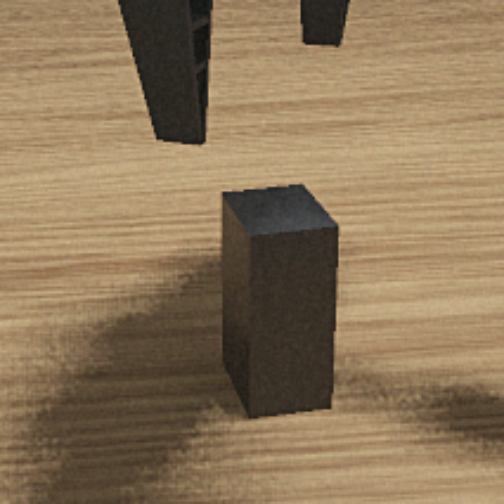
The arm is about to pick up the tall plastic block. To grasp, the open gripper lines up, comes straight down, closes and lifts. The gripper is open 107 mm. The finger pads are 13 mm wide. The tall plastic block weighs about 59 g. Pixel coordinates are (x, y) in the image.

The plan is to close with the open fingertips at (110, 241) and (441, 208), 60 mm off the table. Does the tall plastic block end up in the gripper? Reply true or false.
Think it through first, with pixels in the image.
Way in: clear.
The fingers overlap it by 5 mm from their tips.
Width at the pads: 27 mm
Once gripped, the pads press on it head-on.
Weight: about 59 g
Center of mass: (276, 300), 2 mm horizontally from the middle of where it's gripped
The pads can hold that.
Answer: true
